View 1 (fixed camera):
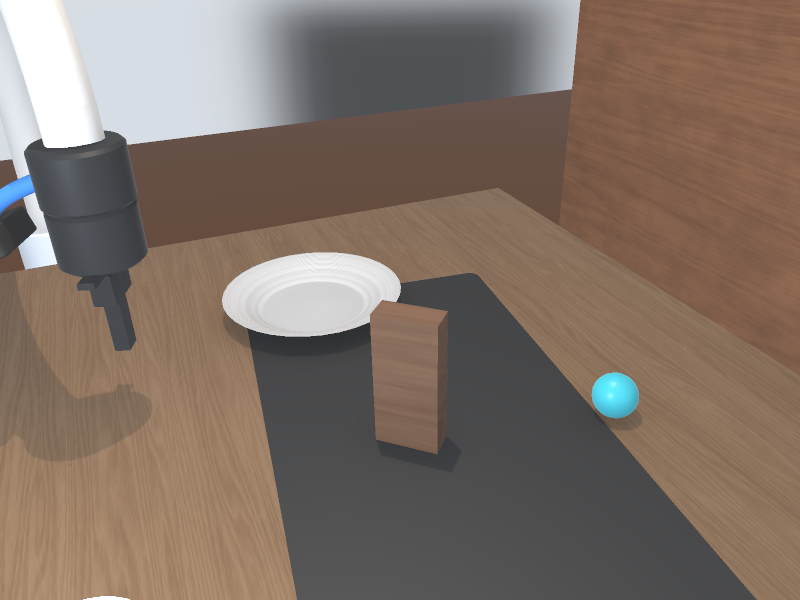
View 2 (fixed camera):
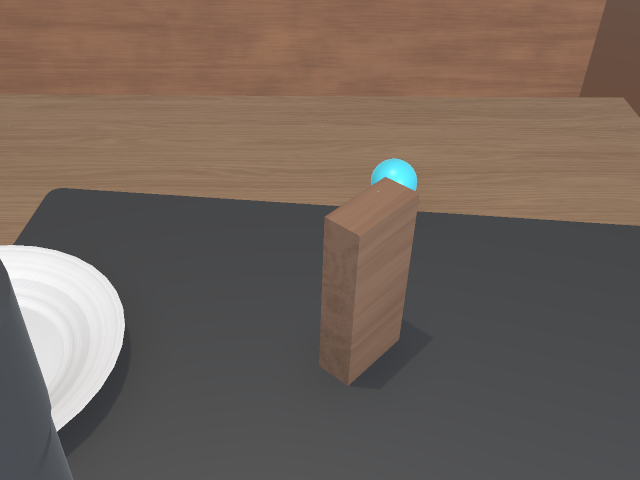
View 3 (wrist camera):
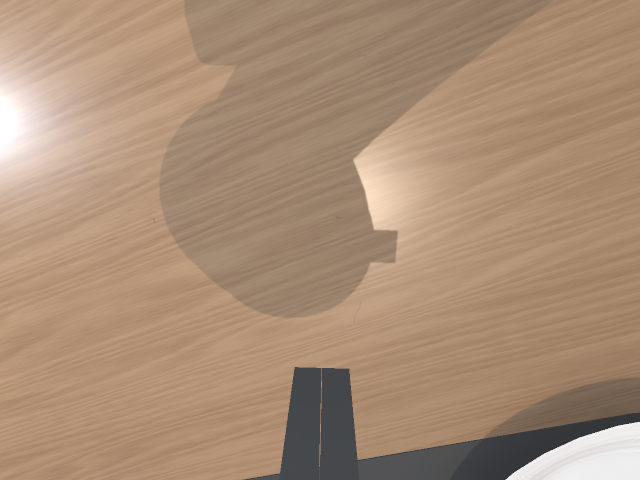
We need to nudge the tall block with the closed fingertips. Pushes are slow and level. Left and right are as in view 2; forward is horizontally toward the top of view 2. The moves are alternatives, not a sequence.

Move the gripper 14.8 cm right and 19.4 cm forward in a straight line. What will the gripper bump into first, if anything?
The tall block

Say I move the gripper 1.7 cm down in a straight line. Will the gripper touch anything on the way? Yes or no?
No

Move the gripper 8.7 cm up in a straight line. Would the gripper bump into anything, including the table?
No

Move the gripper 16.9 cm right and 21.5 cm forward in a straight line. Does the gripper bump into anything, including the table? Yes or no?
Yes

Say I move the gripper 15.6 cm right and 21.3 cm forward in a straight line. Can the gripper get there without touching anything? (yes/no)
no
